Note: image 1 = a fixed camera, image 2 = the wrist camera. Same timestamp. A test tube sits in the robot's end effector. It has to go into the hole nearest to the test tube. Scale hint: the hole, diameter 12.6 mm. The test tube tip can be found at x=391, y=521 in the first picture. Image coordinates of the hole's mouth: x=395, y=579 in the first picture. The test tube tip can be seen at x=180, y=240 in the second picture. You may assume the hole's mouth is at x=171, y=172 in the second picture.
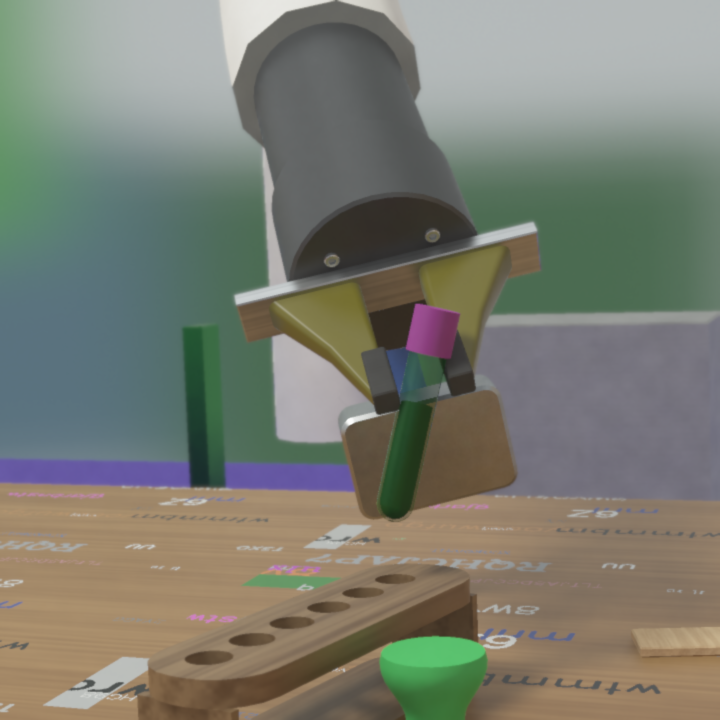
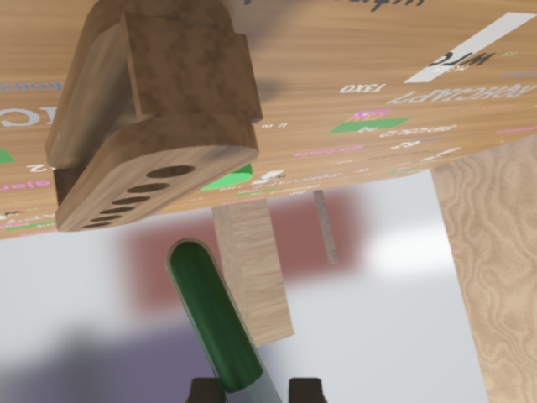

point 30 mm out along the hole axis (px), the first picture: x=391, y=482
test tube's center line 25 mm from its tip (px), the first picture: x=408, y=442
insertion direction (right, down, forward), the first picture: [0.04, 1.00, 0.09]
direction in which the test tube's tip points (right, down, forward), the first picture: [-0.21, 0.97, 0.09]
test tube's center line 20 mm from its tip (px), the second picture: x=214, y=314
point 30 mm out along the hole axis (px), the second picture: x=192, y=288
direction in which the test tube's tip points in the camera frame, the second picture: [-0.44, -0.90, 0.09]
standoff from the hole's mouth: 17.8 mm
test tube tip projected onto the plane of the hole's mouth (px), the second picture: x=167, y=171
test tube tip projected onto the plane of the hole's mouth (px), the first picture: x=393, y=577
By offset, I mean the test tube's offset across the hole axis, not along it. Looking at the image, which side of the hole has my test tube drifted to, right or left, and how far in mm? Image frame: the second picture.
Left, 0.8 mm
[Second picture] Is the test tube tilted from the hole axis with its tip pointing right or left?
left
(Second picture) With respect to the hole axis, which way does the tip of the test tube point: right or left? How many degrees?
14° left
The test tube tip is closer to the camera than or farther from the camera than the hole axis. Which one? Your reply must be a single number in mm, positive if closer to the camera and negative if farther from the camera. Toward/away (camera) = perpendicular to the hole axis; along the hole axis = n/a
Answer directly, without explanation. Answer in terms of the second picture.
1.8
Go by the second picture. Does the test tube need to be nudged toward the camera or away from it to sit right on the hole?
Away from it
